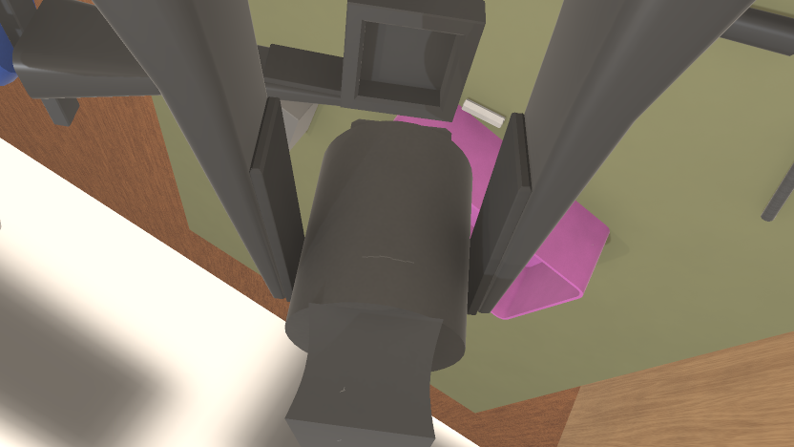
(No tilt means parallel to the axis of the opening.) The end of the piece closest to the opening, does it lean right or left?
It leans right.
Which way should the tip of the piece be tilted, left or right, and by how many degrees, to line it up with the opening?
Left, 3.1 degrees
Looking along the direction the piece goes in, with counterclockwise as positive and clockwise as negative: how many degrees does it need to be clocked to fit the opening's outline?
-5.3°
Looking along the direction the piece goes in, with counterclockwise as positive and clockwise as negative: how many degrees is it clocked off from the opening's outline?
5.3°
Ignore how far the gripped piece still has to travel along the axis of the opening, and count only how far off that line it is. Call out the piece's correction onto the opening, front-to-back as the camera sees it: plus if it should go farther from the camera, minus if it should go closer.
+0.7 mm
